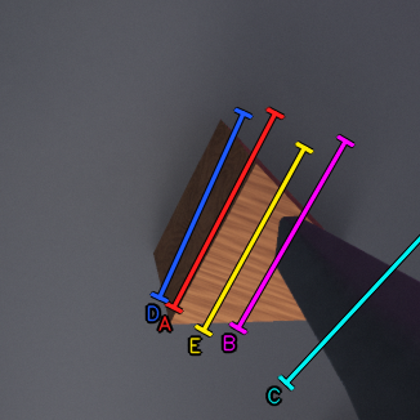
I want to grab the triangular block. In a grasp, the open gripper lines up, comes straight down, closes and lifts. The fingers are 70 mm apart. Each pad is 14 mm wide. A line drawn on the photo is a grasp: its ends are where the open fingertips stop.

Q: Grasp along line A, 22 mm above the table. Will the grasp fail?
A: No
